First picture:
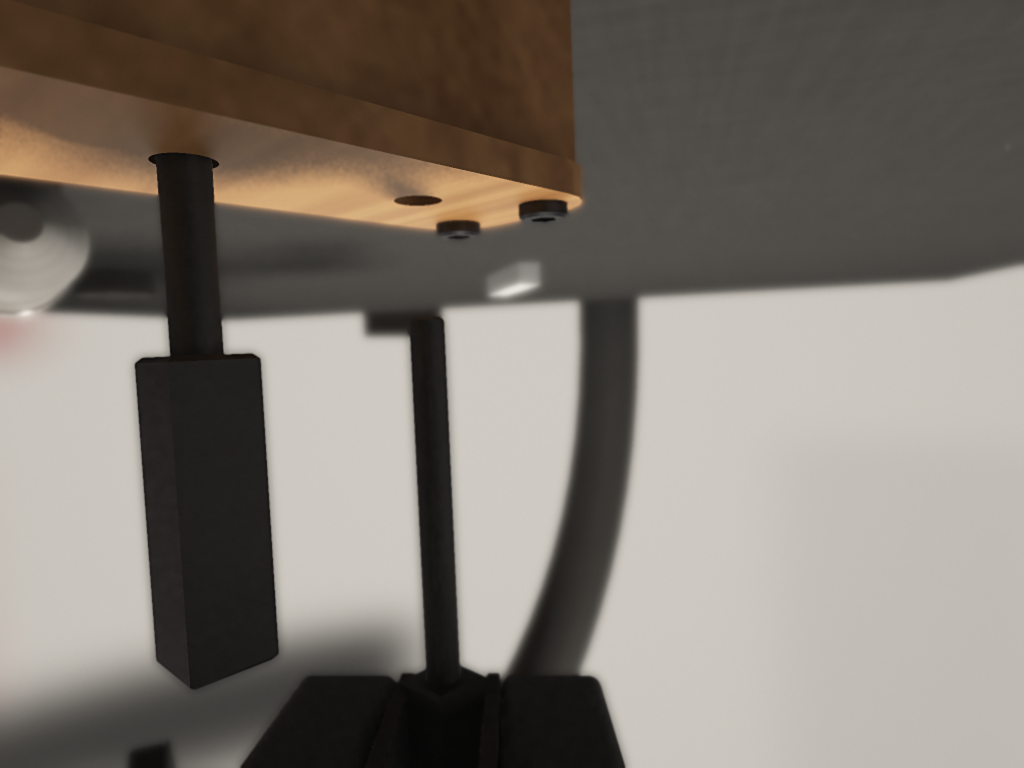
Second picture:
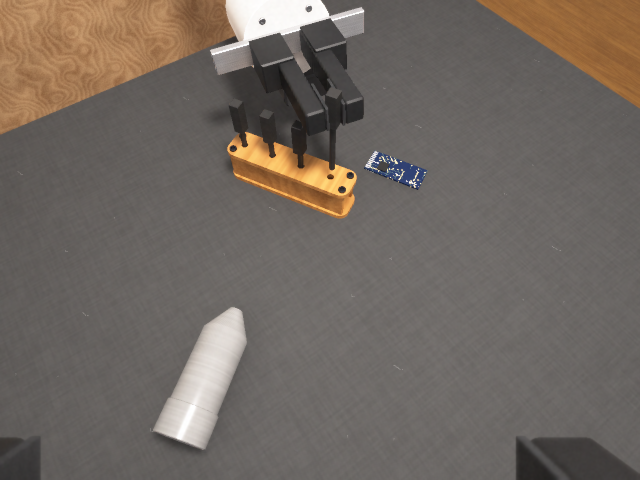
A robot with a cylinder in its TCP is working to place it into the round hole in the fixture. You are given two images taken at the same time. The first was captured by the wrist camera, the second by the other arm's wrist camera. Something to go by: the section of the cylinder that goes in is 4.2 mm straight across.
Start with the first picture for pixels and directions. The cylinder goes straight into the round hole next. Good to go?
No. Shift the cylinder 2.6 mm toward the viewer. Then guide it straight in.
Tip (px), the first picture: (426, 317)
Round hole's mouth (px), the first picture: (418, 200)
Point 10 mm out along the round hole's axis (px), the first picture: (422, 291)
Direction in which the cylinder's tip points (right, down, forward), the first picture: [-0.04, -1.00, -0.06]
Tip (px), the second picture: (332, 168)
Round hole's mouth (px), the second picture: (330, 176)
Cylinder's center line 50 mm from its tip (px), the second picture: (333, 116)
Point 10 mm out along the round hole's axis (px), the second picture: (330, 168)
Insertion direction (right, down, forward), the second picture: [0.01, 0.51, 0.86]
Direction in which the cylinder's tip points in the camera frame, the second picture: [0.01, 0.51, 0.86]
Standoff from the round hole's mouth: 12.8 mm
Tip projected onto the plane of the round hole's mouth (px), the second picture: (331, 179)
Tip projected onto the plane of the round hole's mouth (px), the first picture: (421, 205)
